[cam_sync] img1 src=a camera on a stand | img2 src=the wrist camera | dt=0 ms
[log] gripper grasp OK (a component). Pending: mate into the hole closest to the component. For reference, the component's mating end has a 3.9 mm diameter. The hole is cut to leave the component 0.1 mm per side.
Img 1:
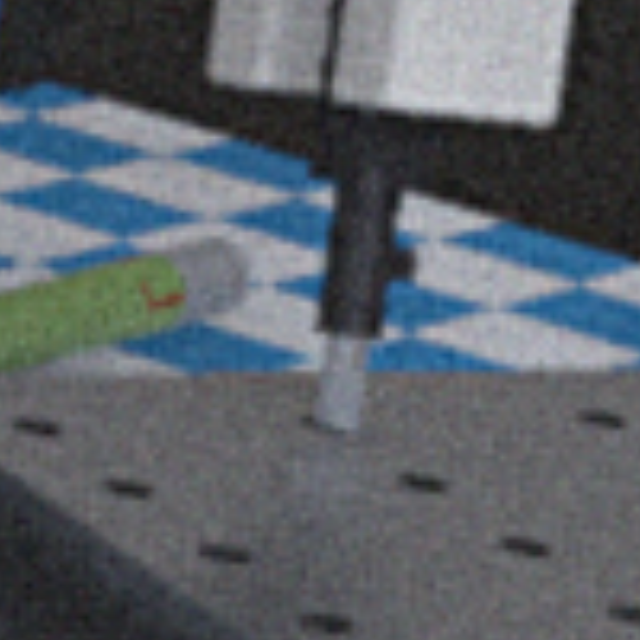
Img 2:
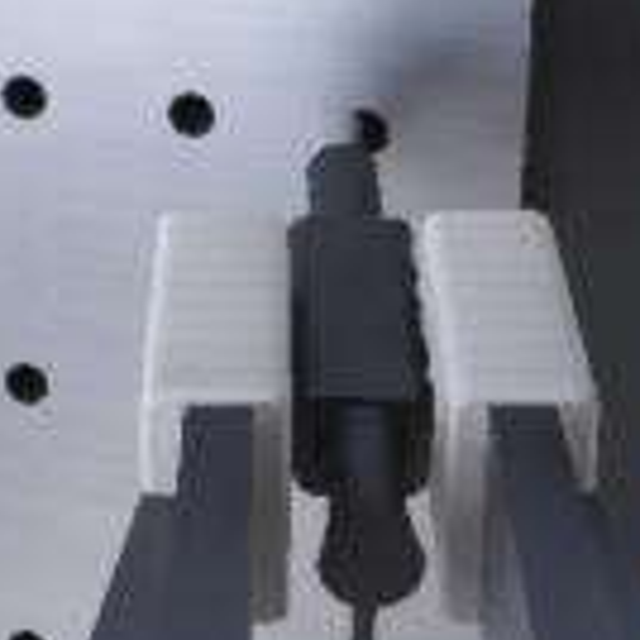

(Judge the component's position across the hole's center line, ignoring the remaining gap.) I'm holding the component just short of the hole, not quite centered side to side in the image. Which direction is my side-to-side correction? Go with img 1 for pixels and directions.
Leftward.

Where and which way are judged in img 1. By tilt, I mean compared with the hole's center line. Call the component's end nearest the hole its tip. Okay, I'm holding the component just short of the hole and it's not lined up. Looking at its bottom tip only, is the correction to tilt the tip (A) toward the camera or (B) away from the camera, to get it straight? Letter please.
B

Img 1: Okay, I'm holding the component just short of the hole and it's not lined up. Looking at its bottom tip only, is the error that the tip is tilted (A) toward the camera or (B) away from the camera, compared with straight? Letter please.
A

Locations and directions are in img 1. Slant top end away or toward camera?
toward

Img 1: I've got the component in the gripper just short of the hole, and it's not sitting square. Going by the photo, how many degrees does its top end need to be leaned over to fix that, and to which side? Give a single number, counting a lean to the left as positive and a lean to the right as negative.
-3°

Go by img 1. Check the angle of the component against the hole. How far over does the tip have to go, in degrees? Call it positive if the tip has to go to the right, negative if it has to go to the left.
-3°

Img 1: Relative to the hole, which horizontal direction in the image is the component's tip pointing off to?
Right

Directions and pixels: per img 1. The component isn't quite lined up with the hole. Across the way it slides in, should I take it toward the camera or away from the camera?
away

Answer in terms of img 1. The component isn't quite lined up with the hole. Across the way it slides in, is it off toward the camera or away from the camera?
toward

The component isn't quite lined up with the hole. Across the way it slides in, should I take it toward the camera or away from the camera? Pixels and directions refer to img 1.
away
